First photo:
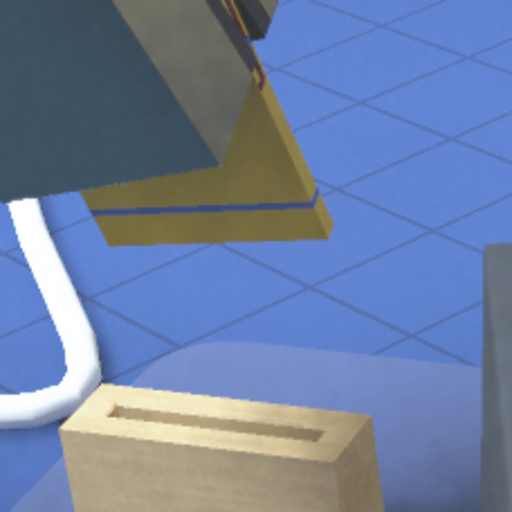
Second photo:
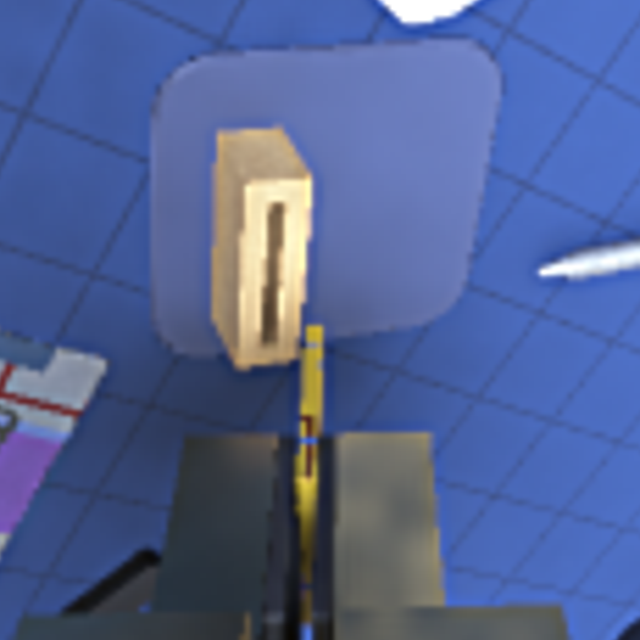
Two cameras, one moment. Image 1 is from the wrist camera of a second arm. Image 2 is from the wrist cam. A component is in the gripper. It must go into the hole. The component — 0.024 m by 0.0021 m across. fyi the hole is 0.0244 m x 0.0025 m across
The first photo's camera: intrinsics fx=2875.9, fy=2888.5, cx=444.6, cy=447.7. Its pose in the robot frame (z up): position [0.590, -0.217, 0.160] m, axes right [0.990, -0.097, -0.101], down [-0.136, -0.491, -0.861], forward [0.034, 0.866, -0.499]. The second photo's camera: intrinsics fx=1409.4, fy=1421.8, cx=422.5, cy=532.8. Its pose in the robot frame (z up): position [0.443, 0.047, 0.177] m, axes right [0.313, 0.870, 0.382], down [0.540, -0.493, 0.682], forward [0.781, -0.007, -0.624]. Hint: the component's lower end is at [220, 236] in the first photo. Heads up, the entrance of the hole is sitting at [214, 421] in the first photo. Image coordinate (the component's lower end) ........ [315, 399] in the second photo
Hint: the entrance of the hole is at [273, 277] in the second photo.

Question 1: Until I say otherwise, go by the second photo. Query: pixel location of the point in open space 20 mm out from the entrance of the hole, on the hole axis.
[319, 361]
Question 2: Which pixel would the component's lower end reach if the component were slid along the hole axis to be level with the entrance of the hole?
[265, 304]
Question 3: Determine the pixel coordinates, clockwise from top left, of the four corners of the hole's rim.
[269, 204], [286, 203], [276, 343], [260, 346]
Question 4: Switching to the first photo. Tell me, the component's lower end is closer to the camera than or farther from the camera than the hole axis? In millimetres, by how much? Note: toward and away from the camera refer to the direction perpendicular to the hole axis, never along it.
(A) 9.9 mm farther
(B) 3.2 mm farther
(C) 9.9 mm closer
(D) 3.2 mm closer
D
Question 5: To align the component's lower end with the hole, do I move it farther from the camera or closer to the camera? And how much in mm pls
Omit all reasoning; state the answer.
farther, 3.2 mm
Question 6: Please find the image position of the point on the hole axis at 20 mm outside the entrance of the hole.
[186, 248]
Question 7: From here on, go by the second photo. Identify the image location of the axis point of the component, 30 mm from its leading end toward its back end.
[309, 545]
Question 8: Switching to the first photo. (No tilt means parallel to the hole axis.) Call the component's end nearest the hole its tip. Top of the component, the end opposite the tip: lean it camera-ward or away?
Away
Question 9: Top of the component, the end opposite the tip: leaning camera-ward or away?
Camera-ward
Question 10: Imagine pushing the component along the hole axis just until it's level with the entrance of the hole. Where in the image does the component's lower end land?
[250, 431]
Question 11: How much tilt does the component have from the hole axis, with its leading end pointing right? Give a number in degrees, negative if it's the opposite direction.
13
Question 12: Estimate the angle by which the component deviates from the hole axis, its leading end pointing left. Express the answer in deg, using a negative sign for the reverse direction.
-13
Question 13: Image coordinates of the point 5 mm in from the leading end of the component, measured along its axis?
[203, 201]
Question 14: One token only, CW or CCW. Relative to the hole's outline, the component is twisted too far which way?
CCW
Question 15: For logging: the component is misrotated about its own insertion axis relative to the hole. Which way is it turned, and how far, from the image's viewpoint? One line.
counterclockwise 5 degrees
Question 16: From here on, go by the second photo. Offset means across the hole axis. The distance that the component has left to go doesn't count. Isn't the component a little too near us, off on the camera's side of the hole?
No
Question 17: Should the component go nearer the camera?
Yes
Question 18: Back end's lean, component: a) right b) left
b
